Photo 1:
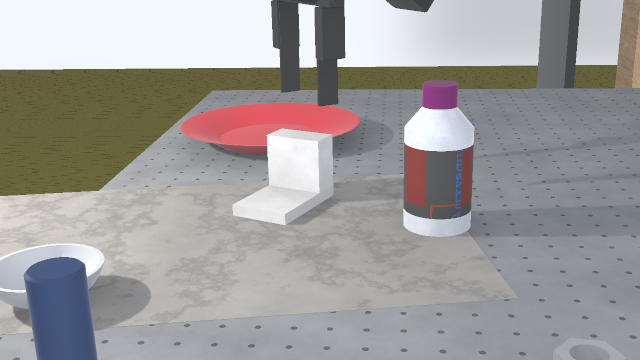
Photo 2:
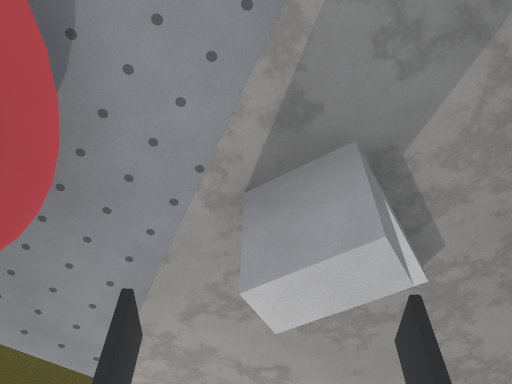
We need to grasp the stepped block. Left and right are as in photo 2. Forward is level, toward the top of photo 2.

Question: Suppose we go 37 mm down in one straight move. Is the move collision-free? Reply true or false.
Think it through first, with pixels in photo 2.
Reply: Path of the gripper's tip: (269, 314) to (268, 225)
Height above the table: 87 mm to 50 mm
After 29 mm, a finger hits the stepped block at (388, 240).
Answer: false
